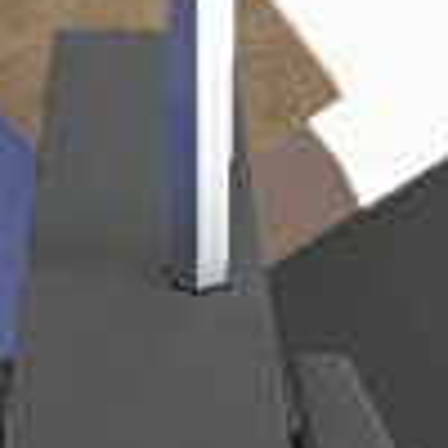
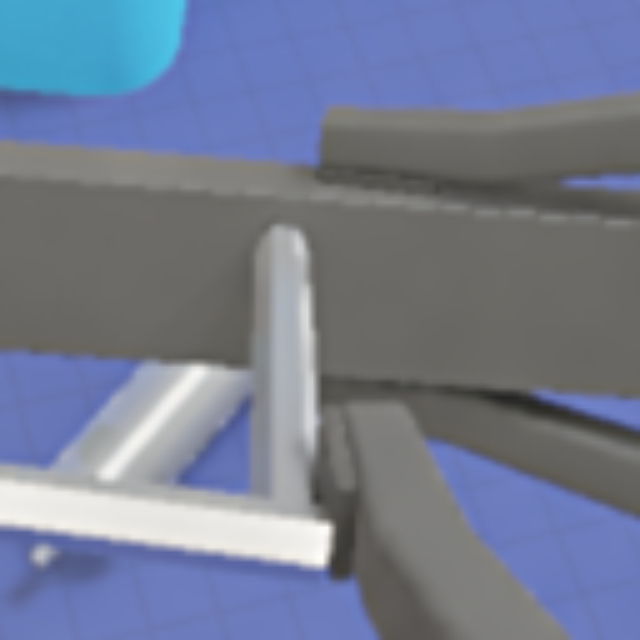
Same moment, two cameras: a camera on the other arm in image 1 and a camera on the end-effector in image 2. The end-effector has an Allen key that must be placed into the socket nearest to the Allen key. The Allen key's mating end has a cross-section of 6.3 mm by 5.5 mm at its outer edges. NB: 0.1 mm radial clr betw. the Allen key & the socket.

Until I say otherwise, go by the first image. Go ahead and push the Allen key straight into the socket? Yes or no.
No. Turn the Allen key 3 deg counterclockwise, as seen from its rear end. Then push it straight in.
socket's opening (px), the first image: (198, 277)
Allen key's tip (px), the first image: (198, 276)
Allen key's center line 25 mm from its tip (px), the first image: (200, 28)
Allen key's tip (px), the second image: (281, 246)
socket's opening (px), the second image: (281, 246)
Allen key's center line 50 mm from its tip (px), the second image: (283, 407)
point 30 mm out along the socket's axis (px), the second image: (285, 331)
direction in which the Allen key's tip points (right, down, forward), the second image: [0.04, -0.42, 0.91]
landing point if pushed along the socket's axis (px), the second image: (281, 246)
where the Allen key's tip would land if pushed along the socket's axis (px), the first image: (198, 277)
